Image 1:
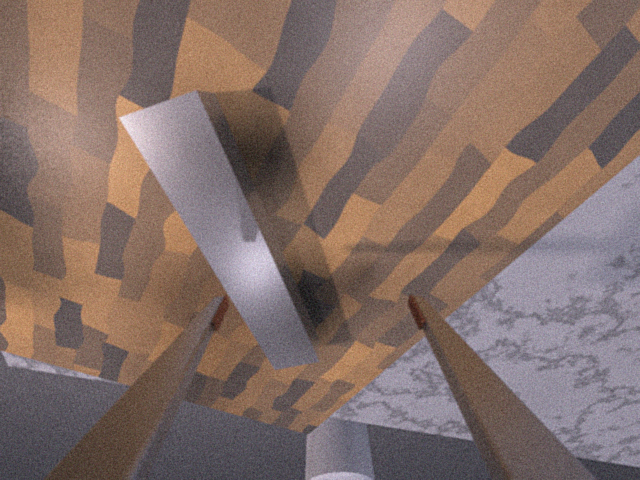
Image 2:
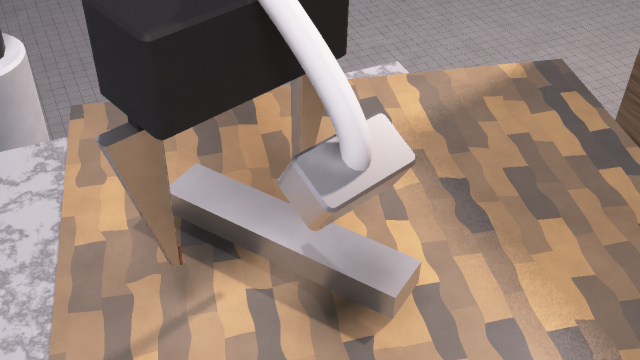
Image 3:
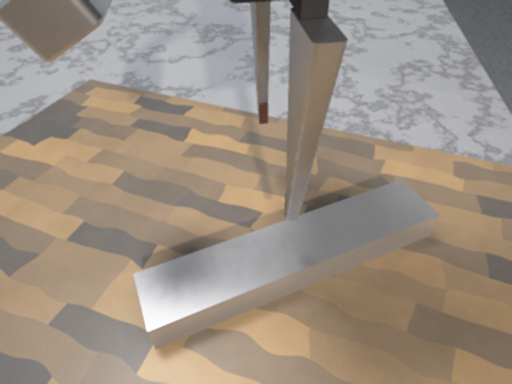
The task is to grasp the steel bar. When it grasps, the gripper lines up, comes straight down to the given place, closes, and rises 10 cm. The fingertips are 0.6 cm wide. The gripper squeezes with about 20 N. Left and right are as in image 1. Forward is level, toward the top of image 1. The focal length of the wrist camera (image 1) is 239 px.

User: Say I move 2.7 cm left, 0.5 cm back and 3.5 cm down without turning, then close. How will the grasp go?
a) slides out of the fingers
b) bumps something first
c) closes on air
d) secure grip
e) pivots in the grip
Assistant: d
